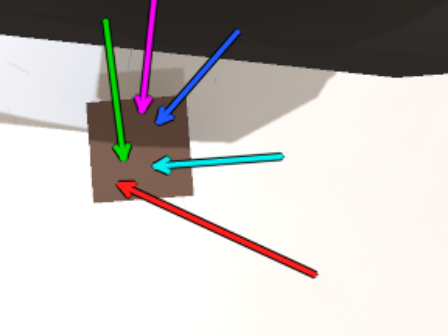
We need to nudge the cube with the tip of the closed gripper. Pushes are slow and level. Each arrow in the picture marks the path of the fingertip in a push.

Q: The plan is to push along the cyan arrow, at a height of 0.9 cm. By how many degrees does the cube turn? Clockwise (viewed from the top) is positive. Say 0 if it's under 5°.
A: 22
